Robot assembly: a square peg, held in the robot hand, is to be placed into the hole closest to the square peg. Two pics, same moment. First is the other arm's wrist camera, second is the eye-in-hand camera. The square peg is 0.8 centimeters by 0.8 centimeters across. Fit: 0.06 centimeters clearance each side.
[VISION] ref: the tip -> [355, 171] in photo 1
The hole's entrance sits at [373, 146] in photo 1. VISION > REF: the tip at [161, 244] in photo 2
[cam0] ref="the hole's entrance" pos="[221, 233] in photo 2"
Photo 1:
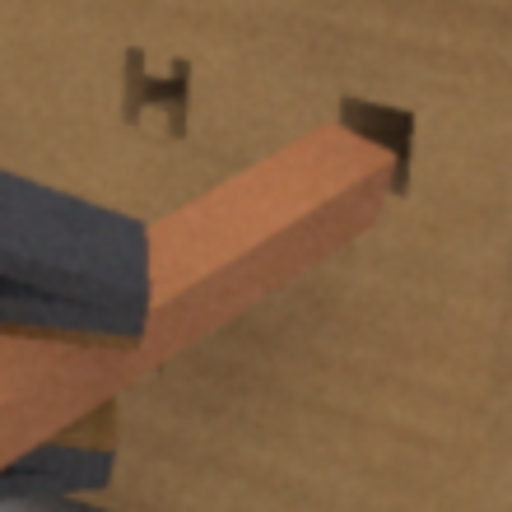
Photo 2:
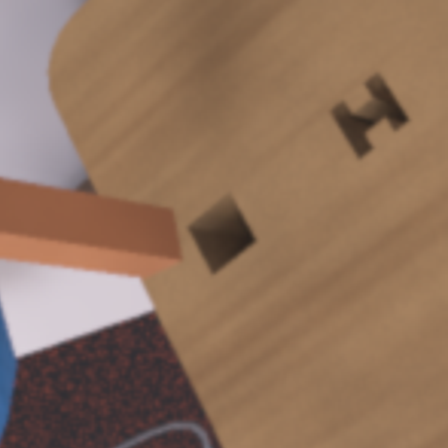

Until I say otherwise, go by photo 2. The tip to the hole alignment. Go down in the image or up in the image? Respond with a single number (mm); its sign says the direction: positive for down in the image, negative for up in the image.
-3.0
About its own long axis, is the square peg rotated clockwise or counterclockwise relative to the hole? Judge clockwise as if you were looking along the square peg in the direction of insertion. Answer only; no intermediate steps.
clockwise
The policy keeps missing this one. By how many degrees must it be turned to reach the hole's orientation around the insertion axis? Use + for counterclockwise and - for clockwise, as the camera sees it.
16°
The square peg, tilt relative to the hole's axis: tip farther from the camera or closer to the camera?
closer
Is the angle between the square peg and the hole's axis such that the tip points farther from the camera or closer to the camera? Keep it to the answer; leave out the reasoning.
closer
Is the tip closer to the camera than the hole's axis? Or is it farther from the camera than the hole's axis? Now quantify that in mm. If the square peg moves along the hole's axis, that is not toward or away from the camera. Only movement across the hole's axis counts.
3.1 mm farther
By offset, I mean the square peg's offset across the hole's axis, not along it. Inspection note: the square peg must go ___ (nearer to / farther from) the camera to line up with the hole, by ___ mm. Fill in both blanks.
Nearer to, 3.1 mm
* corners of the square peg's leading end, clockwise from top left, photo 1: [334, 126], [395, 156], [375, 217], [315, 186]
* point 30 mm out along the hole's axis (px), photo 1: [198, 198]
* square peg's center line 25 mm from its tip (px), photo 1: [228, 249]
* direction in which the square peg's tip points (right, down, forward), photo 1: [0.58, -0.32, 0.75]
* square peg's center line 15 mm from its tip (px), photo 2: [83, 232]
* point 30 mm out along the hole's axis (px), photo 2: [91, 210]
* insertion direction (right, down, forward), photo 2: [0.71, 0.09, 0.70]
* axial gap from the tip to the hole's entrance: 9.8 mm
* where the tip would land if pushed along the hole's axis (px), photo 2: [200, 250]
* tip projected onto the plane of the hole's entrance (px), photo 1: [409, 154]
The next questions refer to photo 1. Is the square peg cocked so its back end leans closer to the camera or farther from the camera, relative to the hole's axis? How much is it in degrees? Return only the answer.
3° closer
